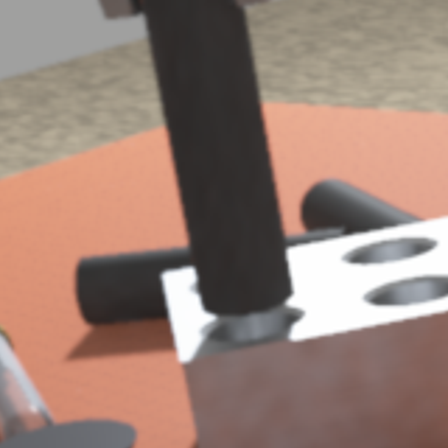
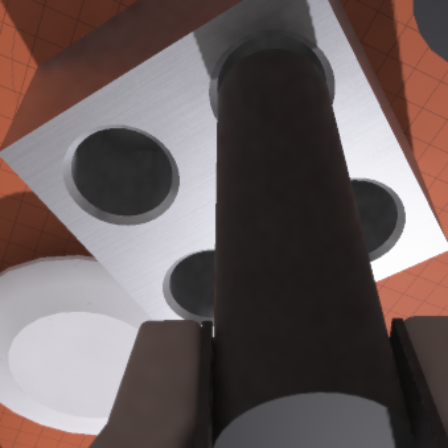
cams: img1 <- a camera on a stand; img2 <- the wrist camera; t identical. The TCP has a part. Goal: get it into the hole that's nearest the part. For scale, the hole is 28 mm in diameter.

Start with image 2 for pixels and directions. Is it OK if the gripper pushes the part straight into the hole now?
Yes. It's lined up and straight, so slide it straight in.
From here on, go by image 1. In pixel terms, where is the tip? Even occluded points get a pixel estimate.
[248, 300]
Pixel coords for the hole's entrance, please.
[252, 322]
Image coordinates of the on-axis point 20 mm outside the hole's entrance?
[240, 255]
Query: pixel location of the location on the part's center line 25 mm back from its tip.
[232, 216]
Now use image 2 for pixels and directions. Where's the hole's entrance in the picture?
[272, 93]
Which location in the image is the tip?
[273, 104]
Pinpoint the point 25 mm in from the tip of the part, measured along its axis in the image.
[279, 156]
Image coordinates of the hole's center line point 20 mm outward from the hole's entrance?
[276, 131]
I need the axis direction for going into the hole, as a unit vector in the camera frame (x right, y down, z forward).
[-0.02, -0.68, 0.74]
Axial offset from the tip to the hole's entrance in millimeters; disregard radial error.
6.5 mm
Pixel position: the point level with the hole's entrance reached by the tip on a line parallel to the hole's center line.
[272, 92]
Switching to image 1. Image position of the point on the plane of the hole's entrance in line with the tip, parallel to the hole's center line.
[252, 322]
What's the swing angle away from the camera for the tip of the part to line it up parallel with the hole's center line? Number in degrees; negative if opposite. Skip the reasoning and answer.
0.0
